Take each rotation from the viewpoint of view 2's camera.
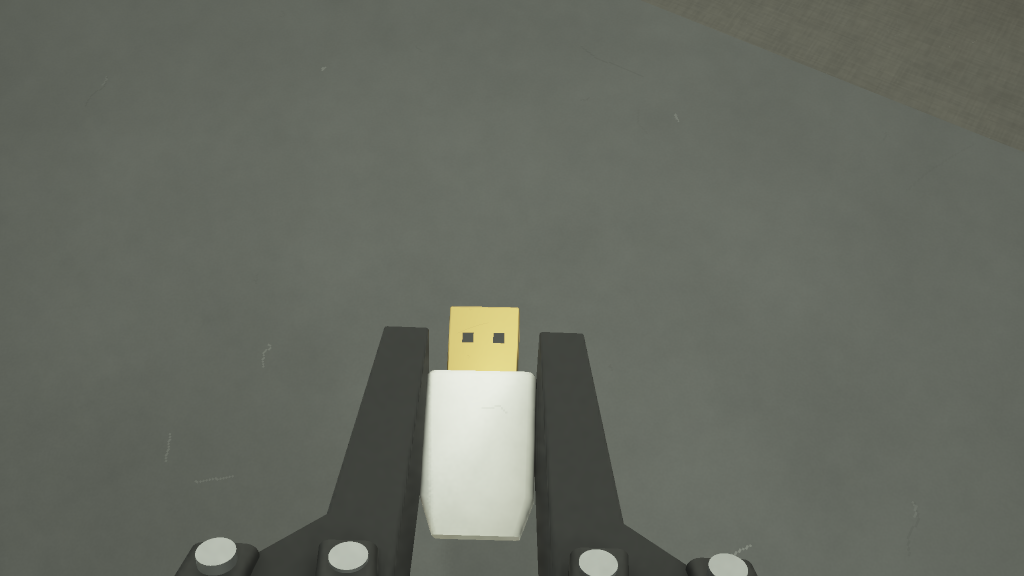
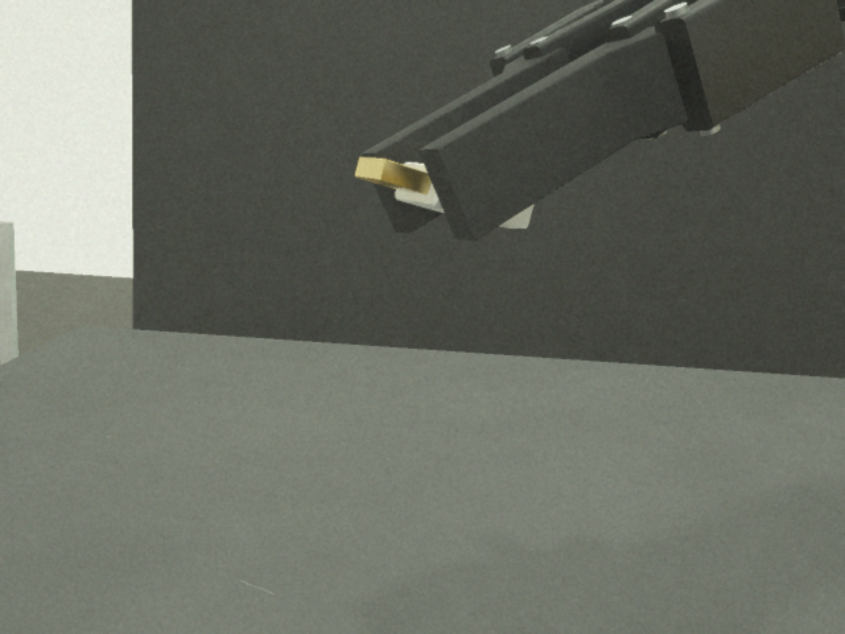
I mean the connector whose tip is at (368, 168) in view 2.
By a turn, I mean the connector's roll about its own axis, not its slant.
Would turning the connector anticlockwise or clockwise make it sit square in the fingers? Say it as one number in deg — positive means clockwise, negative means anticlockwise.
-4

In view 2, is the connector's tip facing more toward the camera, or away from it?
toward

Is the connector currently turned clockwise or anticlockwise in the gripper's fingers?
clockwise
